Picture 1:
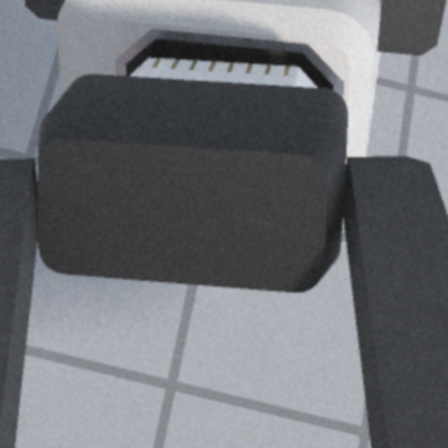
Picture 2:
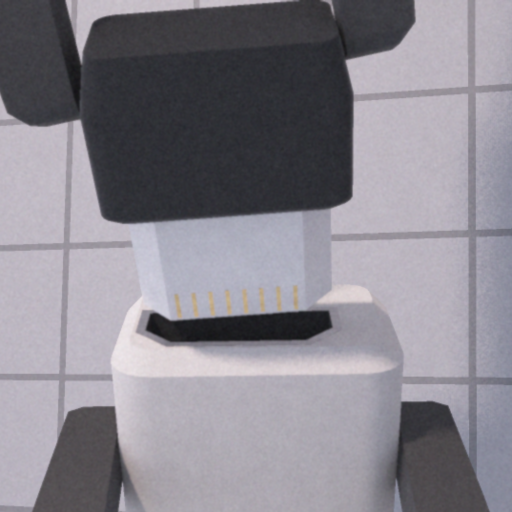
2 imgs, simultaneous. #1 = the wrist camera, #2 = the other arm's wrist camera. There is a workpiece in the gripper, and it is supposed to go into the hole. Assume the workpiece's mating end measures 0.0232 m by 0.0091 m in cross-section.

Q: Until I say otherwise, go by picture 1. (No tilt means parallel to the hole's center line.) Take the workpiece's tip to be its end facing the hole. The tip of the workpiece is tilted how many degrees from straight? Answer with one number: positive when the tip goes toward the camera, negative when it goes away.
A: -15°

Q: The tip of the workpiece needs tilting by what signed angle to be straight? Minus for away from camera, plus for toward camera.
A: +15°

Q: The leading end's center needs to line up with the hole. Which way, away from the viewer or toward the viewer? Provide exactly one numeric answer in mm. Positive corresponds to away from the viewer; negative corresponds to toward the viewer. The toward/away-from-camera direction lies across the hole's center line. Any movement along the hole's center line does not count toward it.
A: 0.0

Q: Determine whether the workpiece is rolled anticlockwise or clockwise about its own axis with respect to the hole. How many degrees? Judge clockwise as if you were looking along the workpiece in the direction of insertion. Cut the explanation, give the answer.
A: anticlockwise, 1 degree

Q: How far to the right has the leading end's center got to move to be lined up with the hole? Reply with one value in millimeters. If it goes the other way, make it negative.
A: -0.1

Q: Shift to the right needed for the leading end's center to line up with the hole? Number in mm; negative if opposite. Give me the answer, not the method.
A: -0.1
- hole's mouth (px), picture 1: (228, 81)
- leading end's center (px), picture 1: (222, 102)
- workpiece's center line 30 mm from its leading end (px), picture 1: (184, 204)
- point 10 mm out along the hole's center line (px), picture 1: (212, 130)
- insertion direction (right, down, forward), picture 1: [0.19, -0.49, 0.85]
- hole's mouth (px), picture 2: (239, 326)
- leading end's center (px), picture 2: (237, 294)
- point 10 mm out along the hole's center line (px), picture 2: (237, 250)
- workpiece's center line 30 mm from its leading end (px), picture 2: (213, 55)
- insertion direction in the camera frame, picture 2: [0.01, 0.91, 0.42]
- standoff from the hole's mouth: 4.3 mm
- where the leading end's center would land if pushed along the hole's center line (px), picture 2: (238, 326)
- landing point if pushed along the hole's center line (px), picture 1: (228, 81)
